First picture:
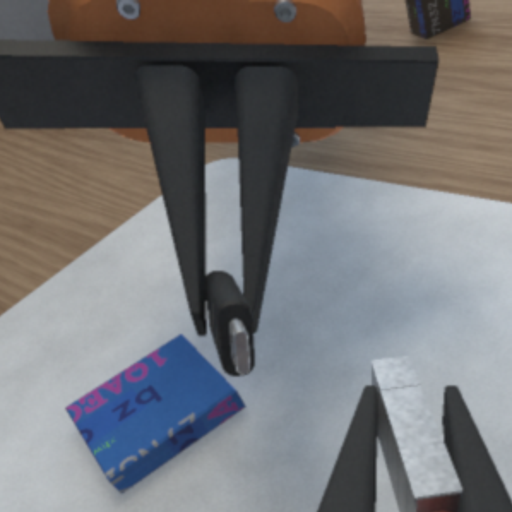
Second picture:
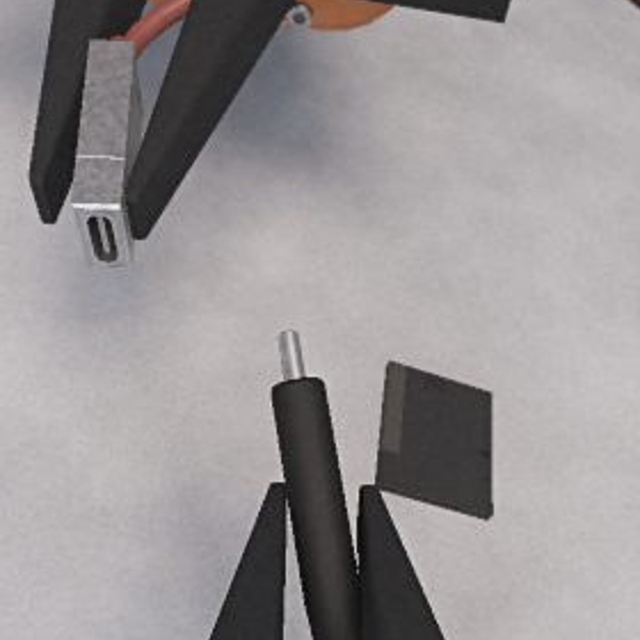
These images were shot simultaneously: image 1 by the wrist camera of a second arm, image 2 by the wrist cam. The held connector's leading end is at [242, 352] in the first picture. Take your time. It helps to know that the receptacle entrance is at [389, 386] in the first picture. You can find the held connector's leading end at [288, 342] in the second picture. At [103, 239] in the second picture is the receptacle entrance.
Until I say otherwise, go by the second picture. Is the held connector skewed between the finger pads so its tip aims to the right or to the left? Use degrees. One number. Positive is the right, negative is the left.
-10
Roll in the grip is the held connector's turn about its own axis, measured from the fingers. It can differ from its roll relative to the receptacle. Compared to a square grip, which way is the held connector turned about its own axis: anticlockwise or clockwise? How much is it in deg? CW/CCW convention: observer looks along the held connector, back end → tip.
1° anticlockwise
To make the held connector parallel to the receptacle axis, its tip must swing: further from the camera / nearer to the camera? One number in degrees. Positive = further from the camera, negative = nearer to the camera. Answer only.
13
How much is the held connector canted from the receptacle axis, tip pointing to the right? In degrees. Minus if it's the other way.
-9
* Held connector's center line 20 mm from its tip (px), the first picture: [228, 320]
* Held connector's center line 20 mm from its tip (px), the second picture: [315, 500]
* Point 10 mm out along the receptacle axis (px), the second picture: [97, 302]
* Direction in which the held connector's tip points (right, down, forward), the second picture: [-0.16, -0.97, 0.20]
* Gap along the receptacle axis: 15.3 mm
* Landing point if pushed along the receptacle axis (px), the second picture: [285, 244]
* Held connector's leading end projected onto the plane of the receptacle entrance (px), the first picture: [244, 406]
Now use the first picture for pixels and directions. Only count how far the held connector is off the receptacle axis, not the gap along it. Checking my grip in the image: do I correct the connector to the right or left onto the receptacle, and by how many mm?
Right, 23.5 mm
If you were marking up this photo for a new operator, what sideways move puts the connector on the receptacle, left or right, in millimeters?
Right, 23.5 mm
